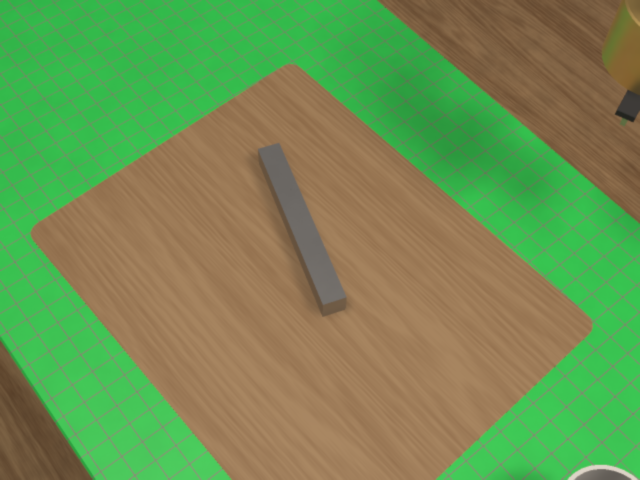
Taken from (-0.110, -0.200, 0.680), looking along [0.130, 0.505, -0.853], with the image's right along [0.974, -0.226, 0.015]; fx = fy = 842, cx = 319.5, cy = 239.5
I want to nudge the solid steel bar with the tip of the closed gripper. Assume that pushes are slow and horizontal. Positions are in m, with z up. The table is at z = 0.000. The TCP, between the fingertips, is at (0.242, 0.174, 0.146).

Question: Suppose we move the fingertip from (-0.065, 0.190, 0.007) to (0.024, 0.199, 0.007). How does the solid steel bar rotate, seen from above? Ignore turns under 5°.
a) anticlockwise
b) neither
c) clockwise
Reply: a
